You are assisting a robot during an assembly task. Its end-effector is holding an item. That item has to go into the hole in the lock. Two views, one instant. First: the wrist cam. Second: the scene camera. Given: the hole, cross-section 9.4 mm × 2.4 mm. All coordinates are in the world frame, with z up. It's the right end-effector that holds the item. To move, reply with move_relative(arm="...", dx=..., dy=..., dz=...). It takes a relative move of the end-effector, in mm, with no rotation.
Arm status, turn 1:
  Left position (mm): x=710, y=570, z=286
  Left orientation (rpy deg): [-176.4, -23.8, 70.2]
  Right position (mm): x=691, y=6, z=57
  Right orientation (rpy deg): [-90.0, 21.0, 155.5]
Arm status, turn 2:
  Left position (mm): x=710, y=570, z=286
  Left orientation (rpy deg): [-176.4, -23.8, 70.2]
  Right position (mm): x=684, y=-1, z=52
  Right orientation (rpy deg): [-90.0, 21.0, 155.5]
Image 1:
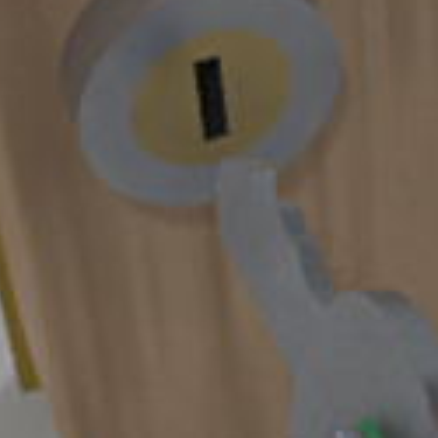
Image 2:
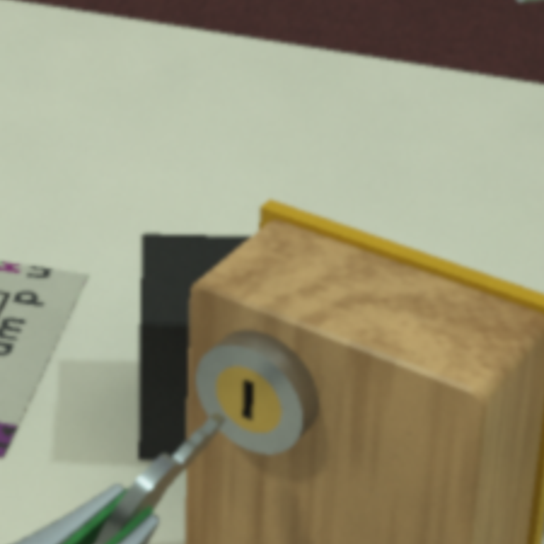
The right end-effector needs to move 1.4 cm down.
move_relative(arm="right", dx=0, dy=0, dz=-14)
